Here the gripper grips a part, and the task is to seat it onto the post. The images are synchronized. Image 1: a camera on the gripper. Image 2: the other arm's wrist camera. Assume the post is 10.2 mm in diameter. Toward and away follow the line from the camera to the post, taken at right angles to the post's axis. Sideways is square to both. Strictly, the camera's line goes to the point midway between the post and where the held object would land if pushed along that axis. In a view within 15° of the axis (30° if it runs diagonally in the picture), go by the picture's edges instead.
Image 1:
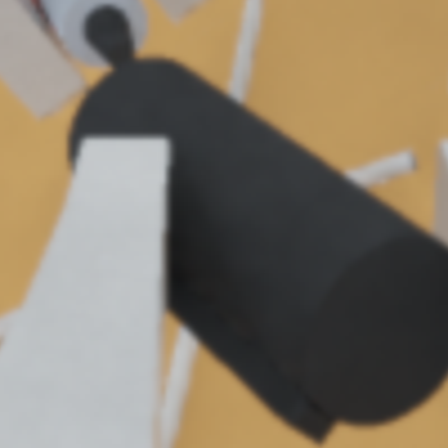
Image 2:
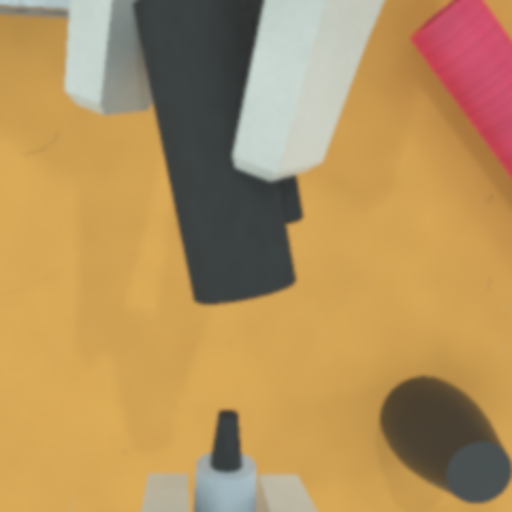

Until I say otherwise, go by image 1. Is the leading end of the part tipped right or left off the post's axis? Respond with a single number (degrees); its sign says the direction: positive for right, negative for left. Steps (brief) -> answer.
Leading end at (139, 131)
30 mm back along its center line: (320, 275)
If it were straight, that would be at (222, 295)
The difference has a component of 97.2 px right
At about 13.65 px/mm, that's 97.2 / 13.65 = 7.1 mm
Its rear end leans asin(7.1 / 30) = 14° that way, so its leading end points left
Answer: -14
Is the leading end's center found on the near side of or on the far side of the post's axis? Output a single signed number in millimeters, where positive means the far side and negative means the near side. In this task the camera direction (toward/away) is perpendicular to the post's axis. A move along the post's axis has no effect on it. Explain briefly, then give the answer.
Image 1: leading end at (139, 131), post at (121, 57)
Image 2: leading end at (245, 291), post at (228, 413)
Let g be the gap along the axis, d the offset away from image 1's camera, and s the offset to the right in image 1
s ≈ -1.8 mm
In image 1 it looks 6.6 mm out along the axis: 0.4 g + 0.91 d + 0.01 s = 6.6
In image 2 it looks 16.9 mm out along the axis: 0.9 g + 0.43 d + 0.03 s = 16.9
Solving: g = 19.4 mm, d = -1.3 mm
Answer: -1.3
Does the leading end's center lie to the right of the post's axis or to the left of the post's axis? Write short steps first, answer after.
Leading end at (139, 131), post at (121, 57)
Gap along the axis ≈ 19.5 mm
Pushed straight on, it lands at (100, 54)
Its miss has a component of 17.9 px left
Scale that way ≈ 10.08 px/mm
Offset = 17.9 / 10.08 = 1.8 mm
Answer: Left
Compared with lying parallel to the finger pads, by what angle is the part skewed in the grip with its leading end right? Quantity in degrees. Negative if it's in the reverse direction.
-29
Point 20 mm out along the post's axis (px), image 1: (164, 137)
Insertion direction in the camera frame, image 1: [-0.25, -0.25, 0.94]
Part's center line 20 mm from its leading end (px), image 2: (217, 145)
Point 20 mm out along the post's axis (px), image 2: (233, 284)
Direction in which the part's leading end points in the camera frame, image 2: [0.21, 0.95, 0.23]
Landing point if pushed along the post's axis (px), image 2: (239, 418)
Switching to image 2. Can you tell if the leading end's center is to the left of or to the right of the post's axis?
Right
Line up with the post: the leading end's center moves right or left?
Left
